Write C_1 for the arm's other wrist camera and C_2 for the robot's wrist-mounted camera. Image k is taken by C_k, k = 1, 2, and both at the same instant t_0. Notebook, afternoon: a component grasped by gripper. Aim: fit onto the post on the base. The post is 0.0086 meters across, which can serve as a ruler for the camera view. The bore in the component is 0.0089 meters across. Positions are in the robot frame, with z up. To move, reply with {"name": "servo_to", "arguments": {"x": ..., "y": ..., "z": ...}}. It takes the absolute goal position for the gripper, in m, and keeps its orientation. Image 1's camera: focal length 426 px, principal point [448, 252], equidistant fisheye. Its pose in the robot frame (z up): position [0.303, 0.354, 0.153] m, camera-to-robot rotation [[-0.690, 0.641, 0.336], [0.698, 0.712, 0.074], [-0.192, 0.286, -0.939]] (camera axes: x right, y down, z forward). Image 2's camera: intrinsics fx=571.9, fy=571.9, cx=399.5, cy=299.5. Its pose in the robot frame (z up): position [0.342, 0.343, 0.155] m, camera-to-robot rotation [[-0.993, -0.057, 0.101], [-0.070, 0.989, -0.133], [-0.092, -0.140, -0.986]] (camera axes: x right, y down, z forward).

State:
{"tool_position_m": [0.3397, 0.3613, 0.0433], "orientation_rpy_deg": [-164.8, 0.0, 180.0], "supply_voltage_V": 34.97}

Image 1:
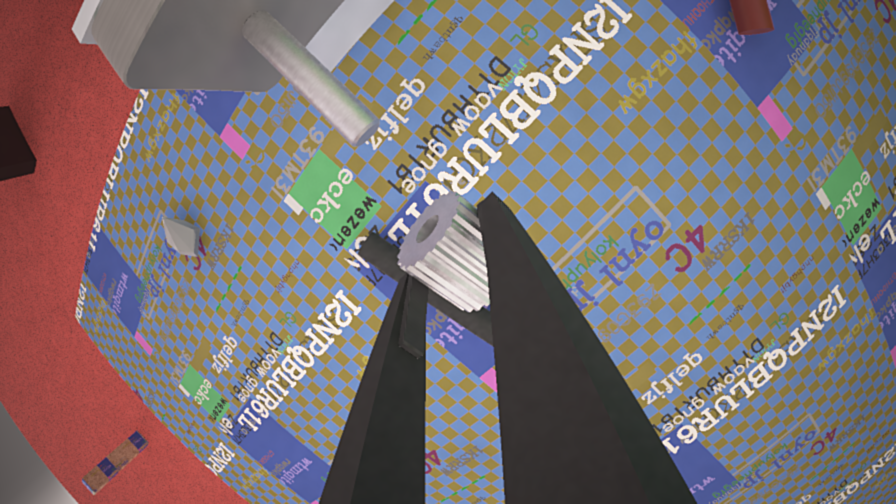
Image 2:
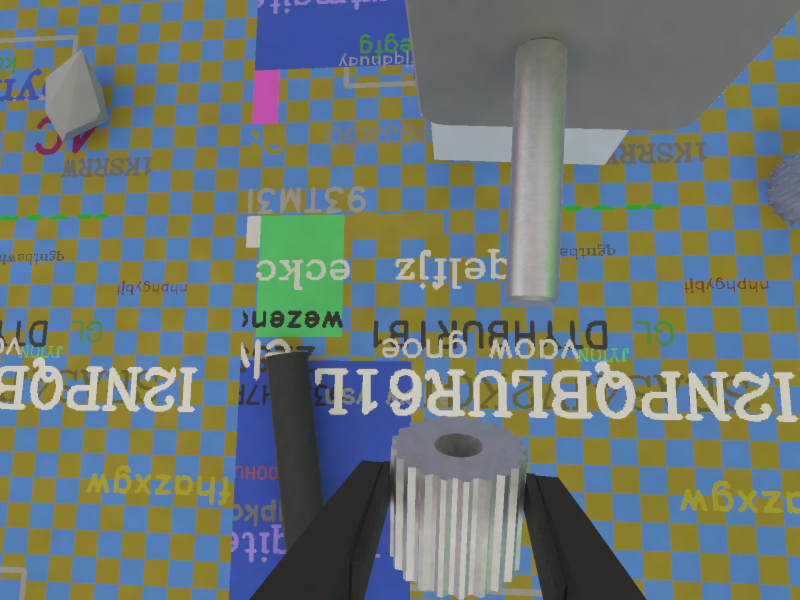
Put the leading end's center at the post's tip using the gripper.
{"name": "servo_to", "arguments": {"x": 0.3295, "y": 0.3367, "z": 0.0563}}

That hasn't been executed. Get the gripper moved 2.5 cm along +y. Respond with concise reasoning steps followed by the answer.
Now at [0.3397, 0.3613, 0.0433]
Move by [0.0000, 0.0250, 0.0000]
x: 0.3397 + 0.0000 = 0.3397
y: 0.3613 + 0.0250 = 0.3863
z: 0.0433 + 0.0000 = 0.0433
Answer: {"name": "servo_to", "arguments": {"x": 0.3397, "y": 0.3863, "z": 0.0433}}

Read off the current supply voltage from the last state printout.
34.97 V
